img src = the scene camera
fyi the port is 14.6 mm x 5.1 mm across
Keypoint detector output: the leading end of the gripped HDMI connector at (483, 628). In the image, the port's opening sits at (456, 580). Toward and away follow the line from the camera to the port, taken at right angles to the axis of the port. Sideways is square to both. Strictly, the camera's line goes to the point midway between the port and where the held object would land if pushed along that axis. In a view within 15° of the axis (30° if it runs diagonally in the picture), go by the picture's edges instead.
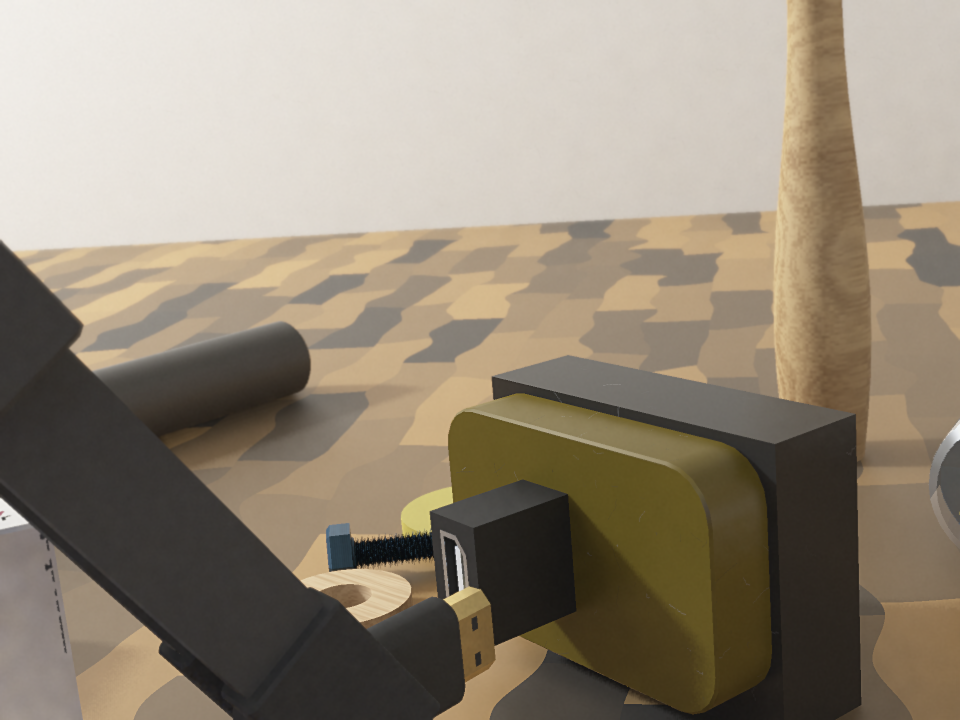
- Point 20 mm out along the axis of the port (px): (356, 618)
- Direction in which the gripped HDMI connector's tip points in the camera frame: [0.67, -0.23, 0.70]
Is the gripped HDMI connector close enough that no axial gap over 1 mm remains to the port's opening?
Yes
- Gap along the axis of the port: 0 mm
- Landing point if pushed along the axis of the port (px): (486, 627)
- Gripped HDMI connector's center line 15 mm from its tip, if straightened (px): (409, 659)
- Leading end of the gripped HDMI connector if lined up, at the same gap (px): (454, 581)
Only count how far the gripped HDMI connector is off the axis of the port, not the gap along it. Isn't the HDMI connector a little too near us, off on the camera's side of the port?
Yes
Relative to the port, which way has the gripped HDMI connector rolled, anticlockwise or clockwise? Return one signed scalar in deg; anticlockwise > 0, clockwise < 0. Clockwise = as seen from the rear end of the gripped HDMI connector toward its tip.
1
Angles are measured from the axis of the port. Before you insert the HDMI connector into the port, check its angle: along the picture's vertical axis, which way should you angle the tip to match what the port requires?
Down
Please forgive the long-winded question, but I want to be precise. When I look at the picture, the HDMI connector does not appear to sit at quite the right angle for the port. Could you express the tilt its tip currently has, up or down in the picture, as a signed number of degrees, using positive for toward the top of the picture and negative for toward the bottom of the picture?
+4°
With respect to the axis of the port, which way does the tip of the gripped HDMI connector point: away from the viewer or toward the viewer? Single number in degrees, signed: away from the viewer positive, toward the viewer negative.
9
